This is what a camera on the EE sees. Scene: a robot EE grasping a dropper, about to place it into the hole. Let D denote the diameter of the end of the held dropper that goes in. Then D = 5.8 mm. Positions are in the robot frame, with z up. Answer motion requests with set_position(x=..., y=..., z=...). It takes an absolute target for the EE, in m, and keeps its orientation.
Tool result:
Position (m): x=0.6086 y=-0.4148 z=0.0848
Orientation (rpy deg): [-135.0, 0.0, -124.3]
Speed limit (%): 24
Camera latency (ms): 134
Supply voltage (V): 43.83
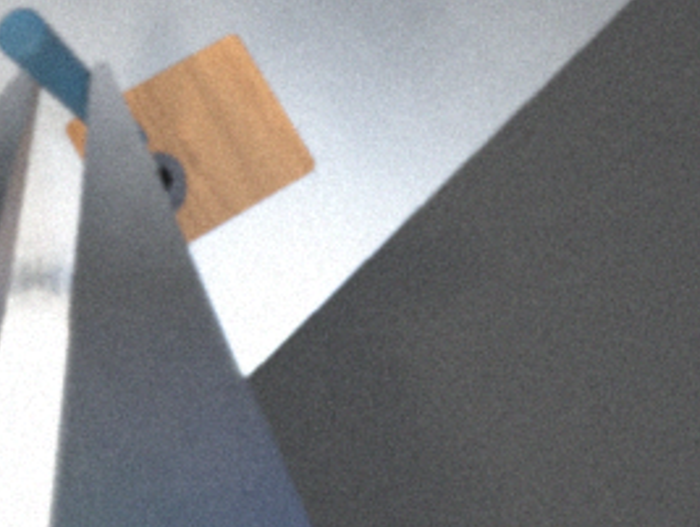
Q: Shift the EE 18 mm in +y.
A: set_position(x=0.6086, y=-0.3968, z=0.0848)
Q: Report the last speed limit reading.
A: 24%
